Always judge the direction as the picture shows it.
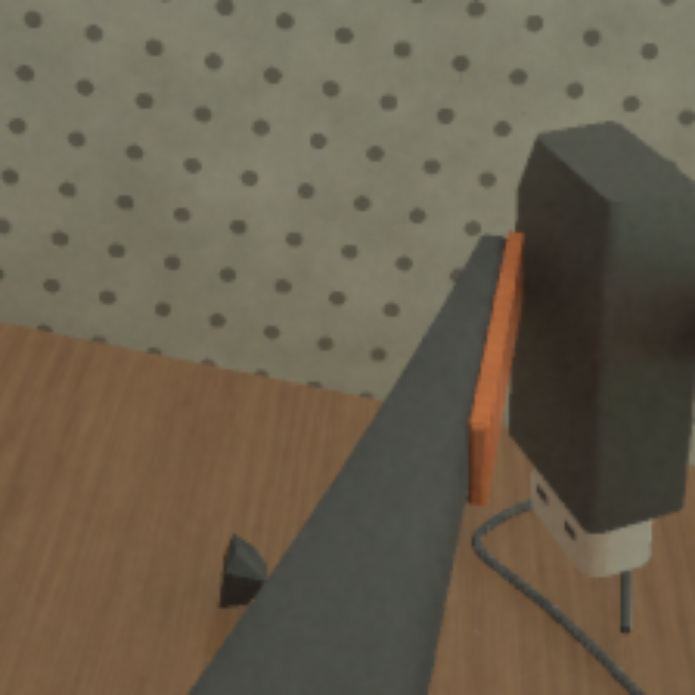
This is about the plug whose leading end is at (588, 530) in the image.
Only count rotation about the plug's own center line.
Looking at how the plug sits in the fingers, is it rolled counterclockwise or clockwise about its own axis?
counterclockwise

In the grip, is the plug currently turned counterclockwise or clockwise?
counterclockwise
